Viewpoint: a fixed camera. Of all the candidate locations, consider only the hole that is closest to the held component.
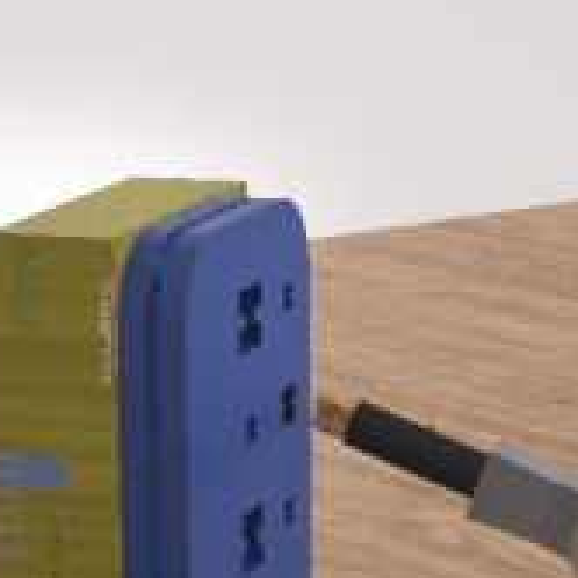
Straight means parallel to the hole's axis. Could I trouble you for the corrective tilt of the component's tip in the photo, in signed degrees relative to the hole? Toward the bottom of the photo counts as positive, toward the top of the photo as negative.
+18.9°

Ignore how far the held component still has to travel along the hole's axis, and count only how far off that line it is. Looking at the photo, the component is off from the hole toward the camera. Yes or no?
No

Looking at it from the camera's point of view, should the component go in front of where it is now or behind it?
front

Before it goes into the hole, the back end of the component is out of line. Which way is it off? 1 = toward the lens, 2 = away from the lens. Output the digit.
2

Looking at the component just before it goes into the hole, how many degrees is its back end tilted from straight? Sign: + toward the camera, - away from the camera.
-6.5°
